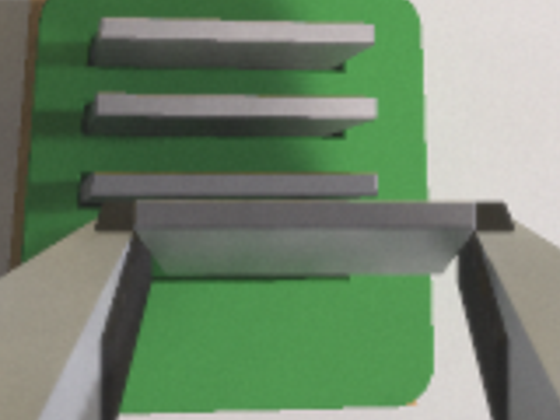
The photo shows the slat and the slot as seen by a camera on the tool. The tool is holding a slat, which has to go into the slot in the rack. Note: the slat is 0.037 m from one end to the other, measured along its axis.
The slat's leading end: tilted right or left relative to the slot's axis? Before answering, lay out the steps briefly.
Leading end at (304, 263)
30 mm back along its center line: (304, 225)
If it were straight, that would be at (358, 270)
The difference has a component of 51.7 px left
At about 9.41 px/mm, that's 51.7 / 9.41 = 5.5 mm
Its tail end leans asin(5.5 / 30) = 11° that way, so its leading end points right
Final answer: right

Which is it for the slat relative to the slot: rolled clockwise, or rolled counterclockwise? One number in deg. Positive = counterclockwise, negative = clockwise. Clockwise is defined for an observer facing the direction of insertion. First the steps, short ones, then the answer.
Across its leading end, its midline runs from (167, 263) to (441, 263)
Matched to the slot, that would run from (167, 266) to (441, 261)
So it's rolled about 1° clockwise
Final answer: -1

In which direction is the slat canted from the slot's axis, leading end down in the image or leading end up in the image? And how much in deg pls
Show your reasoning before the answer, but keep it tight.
Leading end at (304, 263)
30 mm back along its center line: (304, 225)
If it were straight, that would be at (358, 270)
The difference has a component of 44.3 px up in the image
At about 10.51 px/mm, that's 44.3 / 10.51 = 4.2 mm
Its tail end leans asin(4.2 / 30) = 8° that way, so its leading end points down in the image
Final answer: 8° down
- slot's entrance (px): (213, 263)
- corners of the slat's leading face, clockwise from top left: (168, 252), (440, 252), (442, 275), (166, 275)
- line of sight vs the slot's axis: 7°
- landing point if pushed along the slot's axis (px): (289, 262)
